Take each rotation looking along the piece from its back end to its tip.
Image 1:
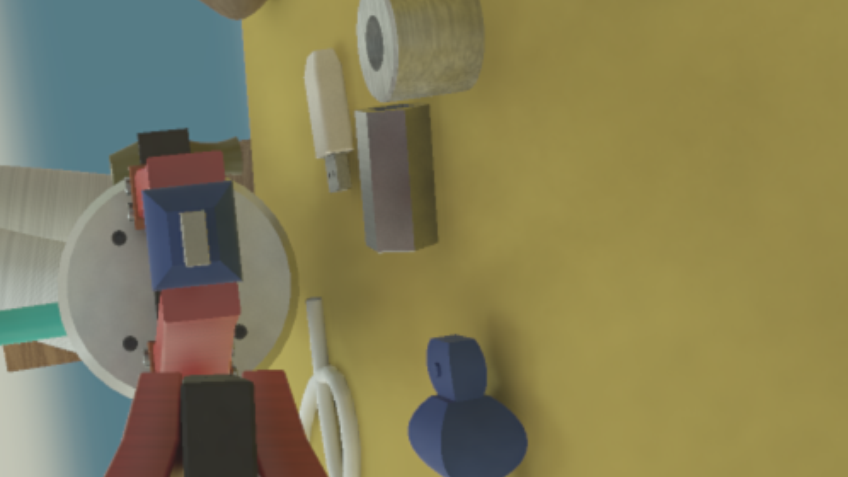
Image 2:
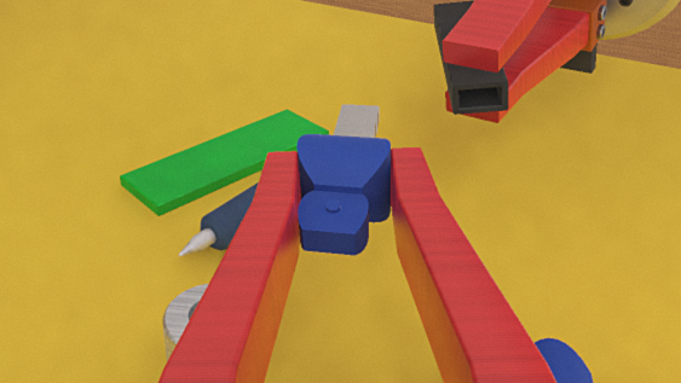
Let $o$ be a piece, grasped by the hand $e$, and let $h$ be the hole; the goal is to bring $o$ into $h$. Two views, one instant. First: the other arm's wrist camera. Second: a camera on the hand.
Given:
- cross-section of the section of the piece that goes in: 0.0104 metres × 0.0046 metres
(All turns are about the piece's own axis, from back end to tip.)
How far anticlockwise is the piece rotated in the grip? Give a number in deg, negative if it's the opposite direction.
0
